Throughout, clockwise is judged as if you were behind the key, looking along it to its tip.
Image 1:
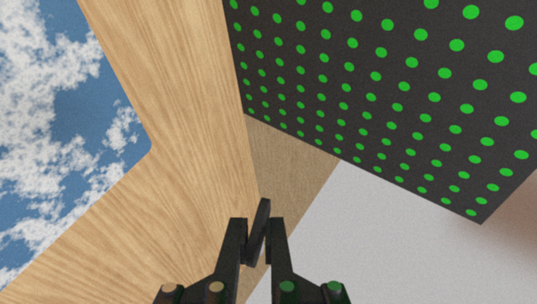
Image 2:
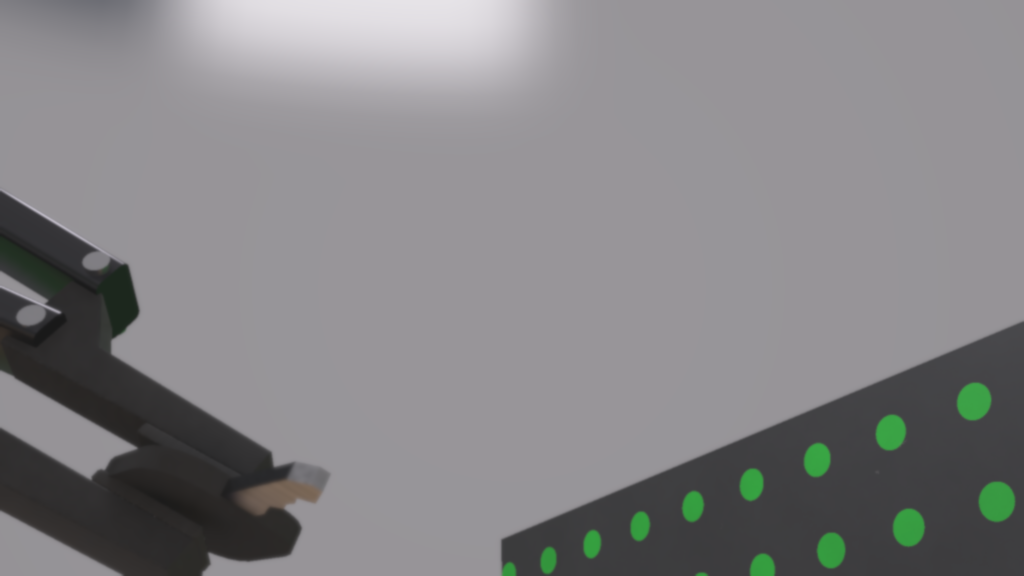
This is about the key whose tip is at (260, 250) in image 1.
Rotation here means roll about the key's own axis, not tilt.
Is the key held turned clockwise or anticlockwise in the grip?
Clockwise
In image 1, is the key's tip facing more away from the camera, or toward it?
Away
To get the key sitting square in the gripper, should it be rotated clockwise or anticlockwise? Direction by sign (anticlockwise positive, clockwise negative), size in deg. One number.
+16
